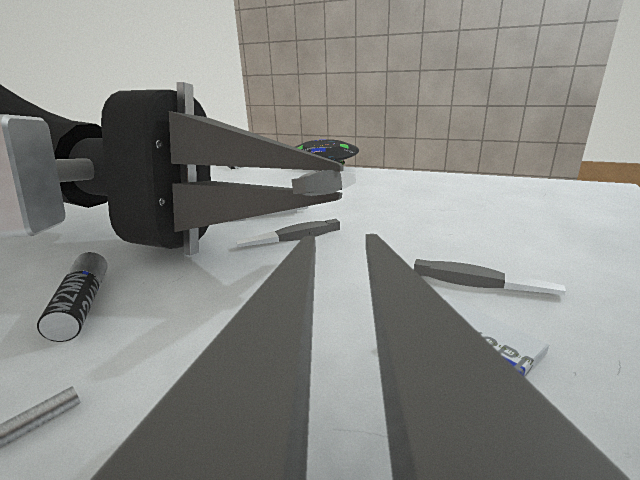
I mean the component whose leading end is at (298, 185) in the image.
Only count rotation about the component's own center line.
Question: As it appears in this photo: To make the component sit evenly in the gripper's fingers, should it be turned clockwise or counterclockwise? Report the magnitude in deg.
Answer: 10.3° clockwise
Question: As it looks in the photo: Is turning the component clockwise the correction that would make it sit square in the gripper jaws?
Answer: yes
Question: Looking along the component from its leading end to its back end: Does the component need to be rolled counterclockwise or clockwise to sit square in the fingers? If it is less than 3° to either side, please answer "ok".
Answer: clockwise
